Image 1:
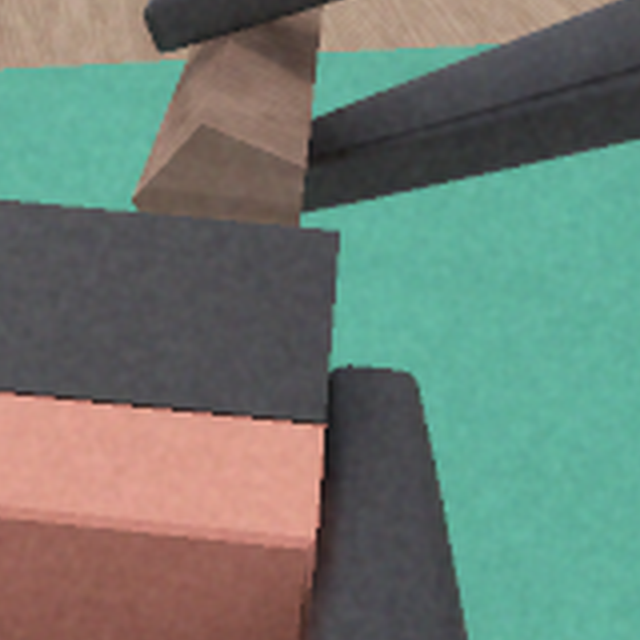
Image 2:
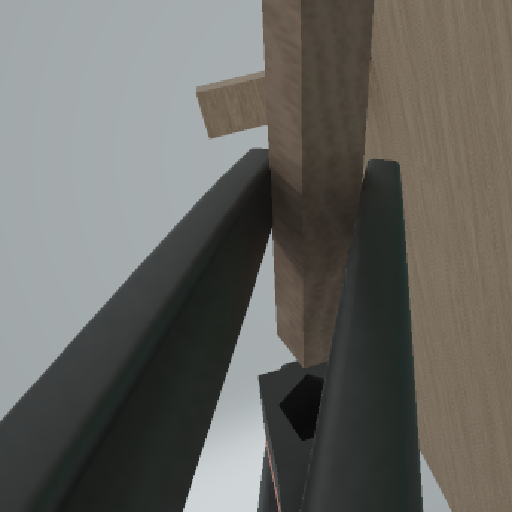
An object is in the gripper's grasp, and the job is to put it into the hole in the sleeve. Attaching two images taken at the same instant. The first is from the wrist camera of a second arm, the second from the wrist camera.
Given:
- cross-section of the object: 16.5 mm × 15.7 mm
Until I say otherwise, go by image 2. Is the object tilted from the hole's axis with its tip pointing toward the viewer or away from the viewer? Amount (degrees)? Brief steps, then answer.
Tip at (317, 334)
50 mm back along its center line: (320, 127)
If it were straight, that would be at (312, 130)
The difference has a component of 3.1 px away from the viewer
At about 2.97 px/mm, that's 3.1 / 2.97 = 1.0 mm
Its back end leans asin(1.0 / 50) = 1° that way, so its tip points toward the viewer
So: 1° toward
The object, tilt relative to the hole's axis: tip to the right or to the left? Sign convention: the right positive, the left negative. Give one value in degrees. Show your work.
Tip at (317, 334)
50 mm back along its center line: (320, 127)
If it were straight, that would be at (312, 130)
The difference has a component of 8.0 px to the right
At about 6.12 px/mm, that's 8.0 / 6.12 = 1.3 mm
Its back end leans asin(1.3 / 50) = 1° that way, so its tip points to the left
So: -1
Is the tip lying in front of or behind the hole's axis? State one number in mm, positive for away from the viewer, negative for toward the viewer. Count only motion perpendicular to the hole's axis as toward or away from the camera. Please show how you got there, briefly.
Image 2: tip at (317, 334), hole at (316, 405)
Image 1: tip at (224, 210), hole at (156, 362)
Let g be the gap along the axis, d the offset away from image 2's camera, and s the offset to the right in image 2
s ≈ 0.8 mm
In image 2 it looks 13.6 mm out along the axis: 0.53 g + 0.85 d = 13.6
In image 1 it looks 15.2 mm out along the axis: 0.53 g - 0.37 d - 0.76 s = 15.2
Solving: g = 28.6 mm, d = -1.8 mm
So: -1.8
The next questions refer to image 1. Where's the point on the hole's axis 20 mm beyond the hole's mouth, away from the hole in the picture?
(191, 245)
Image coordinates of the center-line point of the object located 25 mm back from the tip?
(245, 120)
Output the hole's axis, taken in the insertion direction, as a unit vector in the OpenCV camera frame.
[-0.10, 0.48, -0.87]
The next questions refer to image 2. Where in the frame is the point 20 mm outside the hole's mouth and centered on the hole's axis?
(314, 352)
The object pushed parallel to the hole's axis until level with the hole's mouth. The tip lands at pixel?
(319, 412)
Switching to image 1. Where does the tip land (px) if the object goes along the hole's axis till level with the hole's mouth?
(183, 369)
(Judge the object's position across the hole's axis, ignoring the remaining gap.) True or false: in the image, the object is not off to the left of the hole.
True
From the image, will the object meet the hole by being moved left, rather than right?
Yes
